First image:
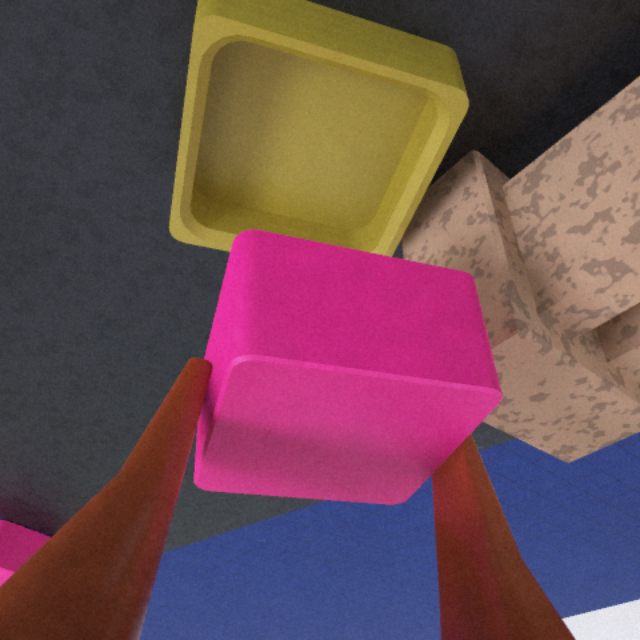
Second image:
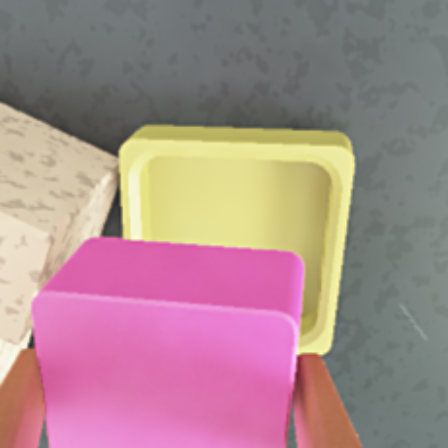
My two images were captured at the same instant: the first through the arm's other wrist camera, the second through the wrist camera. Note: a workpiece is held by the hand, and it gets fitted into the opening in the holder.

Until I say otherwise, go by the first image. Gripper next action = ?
Move the workpiece 0.30 cm left. Then push it straight in.

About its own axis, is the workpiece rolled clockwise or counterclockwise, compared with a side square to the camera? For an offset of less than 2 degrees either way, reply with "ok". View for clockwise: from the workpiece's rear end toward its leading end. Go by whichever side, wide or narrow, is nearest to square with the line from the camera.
clockwise
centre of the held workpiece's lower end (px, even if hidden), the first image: (328, 330)
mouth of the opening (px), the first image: (306, 173)
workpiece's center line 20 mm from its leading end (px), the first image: (335, 432)
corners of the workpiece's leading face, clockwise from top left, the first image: (239, 226), (477, 274), (389, 401), (202, 377)
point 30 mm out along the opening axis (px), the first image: (309, 281)
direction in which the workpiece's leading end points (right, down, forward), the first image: [-0.07, -0.84, 0.54]
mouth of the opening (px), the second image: (230, 254)
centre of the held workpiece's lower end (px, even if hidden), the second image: (188, 342)
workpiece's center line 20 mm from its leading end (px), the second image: (165, 405)
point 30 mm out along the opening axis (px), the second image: (213, 313)
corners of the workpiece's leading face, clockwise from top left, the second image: (82, 237), (302, 253), (283, 435), (97, 413)
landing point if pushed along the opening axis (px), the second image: (217, 256)
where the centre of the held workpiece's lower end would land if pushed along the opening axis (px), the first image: (321, 175)
